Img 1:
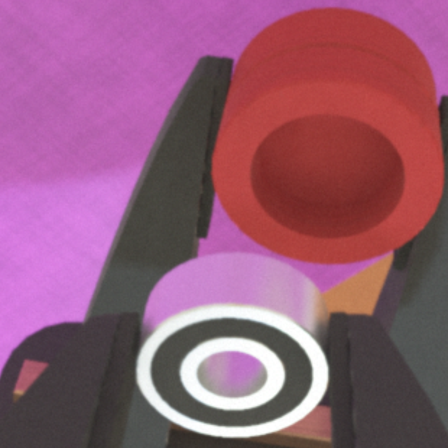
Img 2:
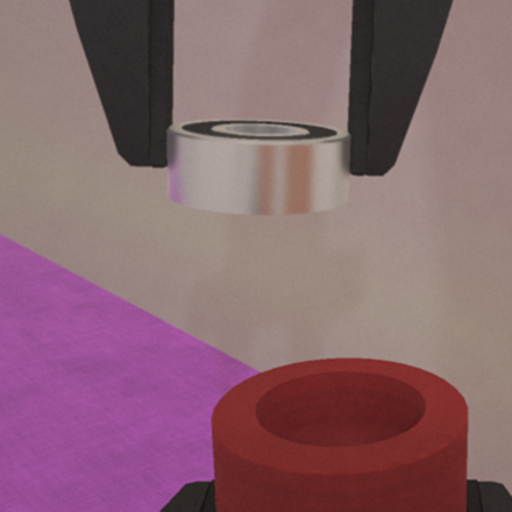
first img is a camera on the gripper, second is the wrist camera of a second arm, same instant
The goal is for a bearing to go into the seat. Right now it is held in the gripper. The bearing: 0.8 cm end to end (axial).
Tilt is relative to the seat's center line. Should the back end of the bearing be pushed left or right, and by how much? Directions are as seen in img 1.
Left, 3°
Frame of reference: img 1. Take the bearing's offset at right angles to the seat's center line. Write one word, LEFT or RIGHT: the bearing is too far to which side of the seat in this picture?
LEFT
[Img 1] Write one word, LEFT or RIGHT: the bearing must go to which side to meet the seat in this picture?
RIGHT
